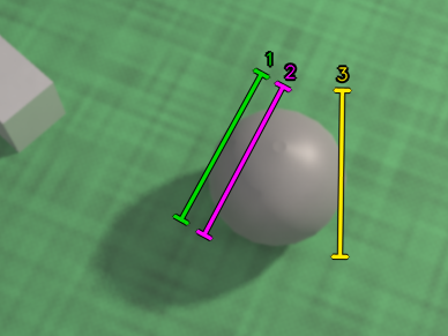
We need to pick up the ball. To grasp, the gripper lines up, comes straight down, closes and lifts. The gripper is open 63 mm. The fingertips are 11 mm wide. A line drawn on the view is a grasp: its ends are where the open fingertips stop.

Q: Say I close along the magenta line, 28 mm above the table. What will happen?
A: It's held firmly, and lifts cleanly.
